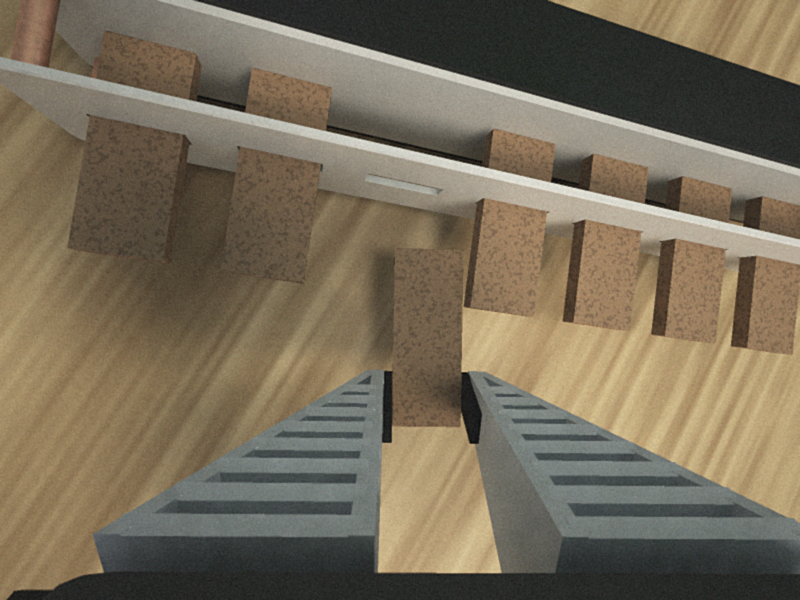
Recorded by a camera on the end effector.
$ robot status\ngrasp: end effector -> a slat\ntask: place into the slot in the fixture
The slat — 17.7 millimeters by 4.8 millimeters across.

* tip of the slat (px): (428, 250)
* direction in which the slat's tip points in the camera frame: [0.02, -1.00, 0.01]
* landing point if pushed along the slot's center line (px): (435, 198)

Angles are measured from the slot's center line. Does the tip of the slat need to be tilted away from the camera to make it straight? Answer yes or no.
yes

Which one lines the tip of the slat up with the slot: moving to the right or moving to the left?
left

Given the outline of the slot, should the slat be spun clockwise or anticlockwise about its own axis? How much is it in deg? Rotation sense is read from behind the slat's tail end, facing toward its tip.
11.2° clockwise

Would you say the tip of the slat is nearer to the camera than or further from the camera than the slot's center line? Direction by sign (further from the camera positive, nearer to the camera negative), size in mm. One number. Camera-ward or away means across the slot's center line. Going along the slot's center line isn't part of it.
8

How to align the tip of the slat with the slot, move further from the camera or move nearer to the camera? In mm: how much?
8 mm nearer
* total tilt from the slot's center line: 7.0°
